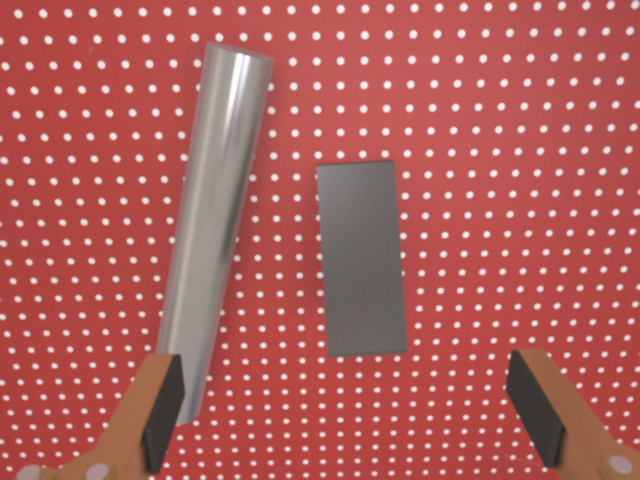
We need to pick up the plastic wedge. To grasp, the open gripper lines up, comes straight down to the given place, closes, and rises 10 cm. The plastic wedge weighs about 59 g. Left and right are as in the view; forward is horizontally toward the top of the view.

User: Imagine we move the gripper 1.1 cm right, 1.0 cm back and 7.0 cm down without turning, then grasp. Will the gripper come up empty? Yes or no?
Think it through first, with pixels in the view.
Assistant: Open fingertips: (246, 295) and (477, 293)
Their height above the table: 3.7 cm
Way in: clear.
Between the pads: nothing. They close 0.5 cm short of it.
Answer: Yes

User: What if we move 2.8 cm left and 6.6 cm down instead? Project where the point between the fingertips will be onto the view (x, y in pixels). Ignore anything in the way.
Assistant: (272, 277)

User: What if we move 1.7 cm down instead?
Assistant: (343, 341)

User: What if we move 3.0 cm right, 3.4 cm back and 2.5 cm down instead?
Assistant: (419, 404)

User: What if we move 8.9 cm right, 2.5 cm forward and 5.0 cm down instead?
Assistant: (569, 237)
